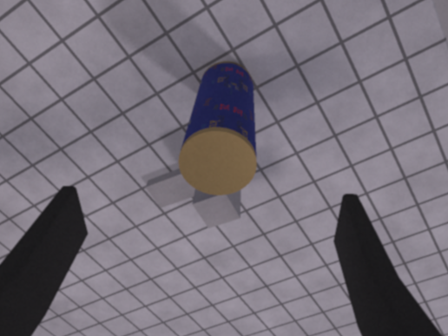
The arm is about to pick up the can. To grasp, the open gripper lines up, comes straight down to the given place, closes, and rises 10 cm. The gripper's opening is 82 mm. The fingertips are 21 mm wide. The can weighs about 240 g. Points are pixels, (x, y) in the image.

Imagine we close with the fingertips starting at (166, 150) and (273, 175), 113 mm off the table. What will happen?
It's held firmly, and lifts cleanly.
